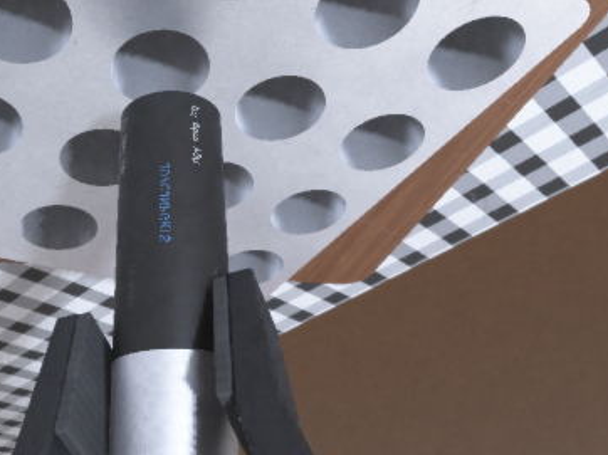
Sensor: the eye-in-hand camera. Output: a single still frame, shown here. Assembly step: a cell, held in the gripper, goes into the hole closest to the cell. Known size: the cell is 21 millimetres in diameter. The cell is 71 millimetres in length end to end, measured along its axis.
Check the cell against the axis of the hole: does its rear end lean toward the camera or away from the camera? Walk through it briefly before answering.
Tip at (170, 119)
50 mm back along its center line: (172, 358)
If it were straight, that would be at (196, 339)
The difference has a component of 21.5 px away from the camera
At about 2.58 px/mm, that's 21.5 / 2.58 = 8.3 mm
Its rear end leans asin(8.3 / 50) = 10° that way, so its tip points toward the camera
Answer: Away
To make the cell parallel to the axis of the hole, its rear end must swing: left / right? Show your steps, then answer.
Tip at (170, 119)
50 mm back along its center line: (172, 358)
If it were straight, that would be at (196, 339)
The difference has a component of 26.3 px left
At about 5.95 px/mm, that's 26.3 / 5.95 = 4.4 mm
Its rear end leans asin(4.4 / 50) = 5° that way, so its tip points right
Answer: Right
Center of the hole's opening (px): (160, 69)
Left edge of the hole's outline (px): (111, 75)
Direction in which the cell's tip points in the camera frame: [-0.01, -0.87, 0.50]
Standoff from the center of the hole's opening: 15.7 mm
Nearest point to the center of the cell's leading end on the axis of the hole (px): (166, 119)
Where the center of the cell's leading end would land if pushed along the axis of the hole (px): (165, 69)
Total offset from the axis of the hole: 1.0 mm
